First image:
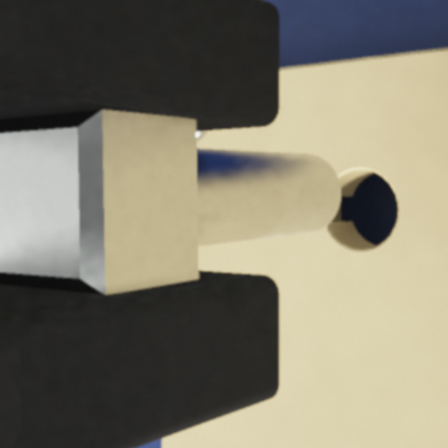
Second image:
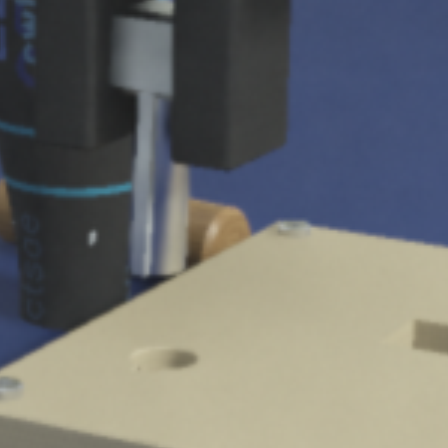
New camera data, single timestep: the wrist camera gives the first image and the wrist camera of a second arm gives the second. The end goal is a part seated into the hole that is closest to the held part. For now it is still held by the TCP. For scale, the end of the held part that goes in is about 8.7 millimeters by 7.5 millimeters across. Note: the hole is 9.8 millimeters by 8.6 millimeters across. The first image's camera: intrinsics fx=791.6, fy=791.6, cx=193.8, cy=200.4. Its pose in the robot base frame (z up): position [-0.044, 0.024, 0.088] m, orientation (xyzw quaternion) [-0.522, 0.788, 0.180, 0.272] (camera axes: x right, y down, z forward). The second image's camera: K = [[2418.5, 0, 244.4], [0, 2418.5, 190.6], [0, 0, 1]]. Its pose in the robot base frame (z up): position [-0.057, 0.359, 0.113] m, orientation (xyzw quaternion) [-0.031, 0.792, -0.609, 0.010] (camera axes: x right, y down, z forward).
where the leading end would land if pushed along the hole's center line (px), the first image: (362, 194)
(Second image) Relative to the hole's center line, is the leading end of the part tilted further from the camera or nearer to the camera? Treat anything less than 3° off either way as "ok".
ok
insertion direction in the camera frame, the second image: [-0.02, 0.97, 0.26]
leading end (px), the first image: (304, 193)
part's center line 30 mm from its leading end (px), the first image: (77, 201)
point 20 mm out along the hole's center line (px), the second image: (166, 210)
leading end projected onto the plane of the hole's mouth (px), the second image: (155, 355)
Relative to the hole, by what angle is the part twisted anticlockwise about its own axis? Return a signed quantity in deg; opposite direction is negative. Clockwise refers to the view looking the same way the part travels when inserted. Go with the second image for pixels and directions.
0
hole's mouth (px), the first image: (359, 209)
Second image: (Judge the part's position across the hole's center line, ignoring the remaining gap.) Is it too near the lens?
No
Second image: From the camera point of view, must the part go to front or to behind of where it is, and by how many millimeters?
To front, 1.1 mm
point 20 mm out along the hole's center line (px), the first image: (255, 211)
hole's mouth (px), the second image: (164, 358)
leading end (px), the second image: (156, 266)
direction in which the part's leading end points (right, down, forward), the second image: [-0.06, 0.97, 0.25]
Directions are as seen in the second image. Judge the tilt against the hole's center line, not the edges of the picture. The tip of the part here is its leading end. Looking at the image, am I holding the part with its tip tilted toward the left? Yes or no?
Yes
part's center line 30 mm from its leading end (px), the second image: (167, 39)
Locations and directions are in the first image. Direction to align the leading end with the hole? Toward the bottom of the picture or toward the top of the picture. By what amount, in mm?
down, 1.6 mm
